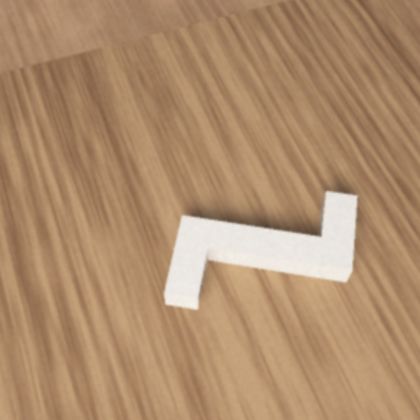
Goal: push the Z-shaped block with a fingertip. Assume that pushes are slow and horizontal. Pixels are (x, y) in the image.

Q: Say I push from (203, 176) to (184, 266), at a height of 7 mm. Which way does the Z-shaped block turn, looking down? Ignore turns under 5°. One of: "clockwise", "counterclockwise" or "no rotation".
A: counterclockwise
